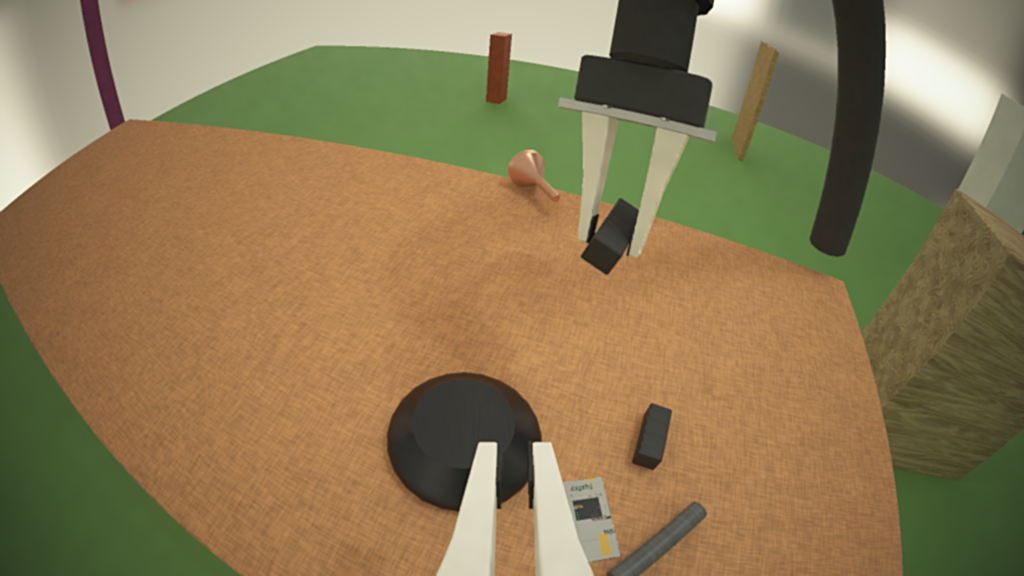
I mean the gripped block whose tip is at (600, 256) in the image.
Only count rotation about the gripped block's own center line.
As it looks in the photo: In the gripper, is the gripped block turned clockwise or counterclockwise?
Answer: Clockwise

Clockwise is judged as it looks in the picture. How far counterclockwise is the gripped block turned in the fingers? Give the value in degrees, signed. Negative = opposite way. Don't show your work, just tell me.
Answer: -21.6

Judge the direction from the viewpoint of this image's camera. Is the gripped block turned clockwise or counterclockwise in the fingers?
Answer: Clockwise

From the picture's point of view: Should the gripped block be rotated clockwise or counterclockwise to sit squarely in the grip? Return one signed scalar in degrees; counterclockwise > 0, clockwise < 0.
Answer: +21.6
